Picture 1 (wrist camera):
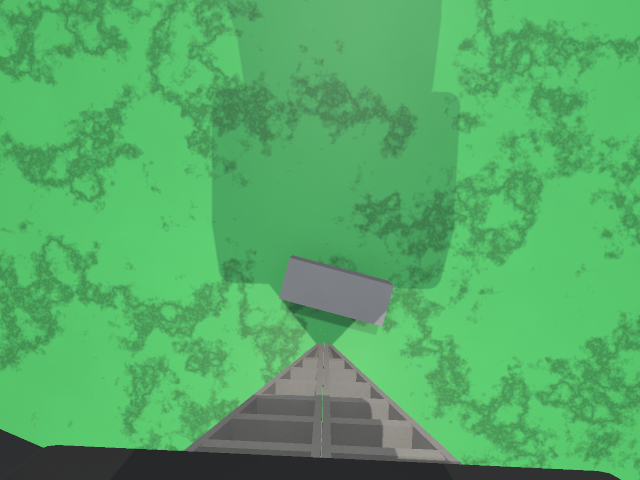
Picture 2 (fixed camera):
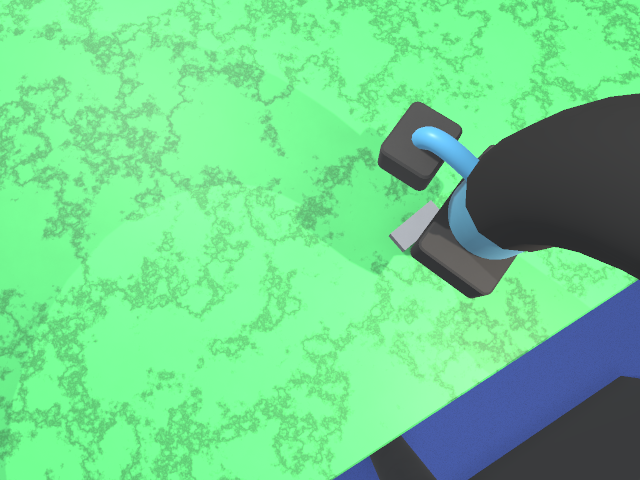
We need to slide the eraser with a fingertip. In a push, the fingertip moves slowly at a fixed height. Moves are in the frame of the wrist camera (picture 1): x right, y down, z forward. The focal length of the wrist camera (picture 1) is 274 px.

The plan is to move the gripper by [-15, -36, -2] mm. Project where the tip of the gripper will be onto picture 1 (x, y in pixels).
[294, 280]

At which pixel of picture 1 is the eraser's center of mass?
[335, 289]

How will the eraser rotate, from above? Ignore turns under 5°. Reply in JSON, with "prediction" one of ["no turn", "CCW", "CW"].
{"prediction": "CW"}
